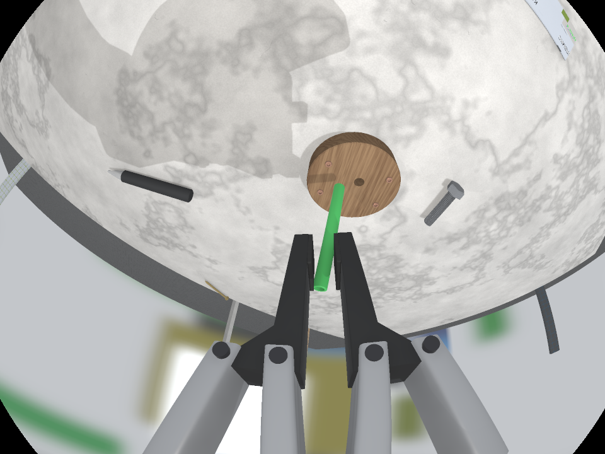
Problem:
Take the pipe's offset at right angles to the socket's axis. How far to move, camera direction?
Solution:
4.6 mm away from the camera.

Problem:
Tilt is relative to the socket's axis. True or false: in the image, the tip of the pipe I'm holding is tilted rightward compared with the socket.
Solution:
True

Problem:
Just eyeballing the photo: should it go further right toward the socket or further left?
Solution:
It should go further right.

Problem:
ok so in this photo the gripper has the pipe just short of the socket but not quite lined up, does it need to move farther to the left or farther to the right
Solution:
farther to the right

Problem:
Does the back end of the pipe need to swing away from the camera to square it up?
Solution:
No
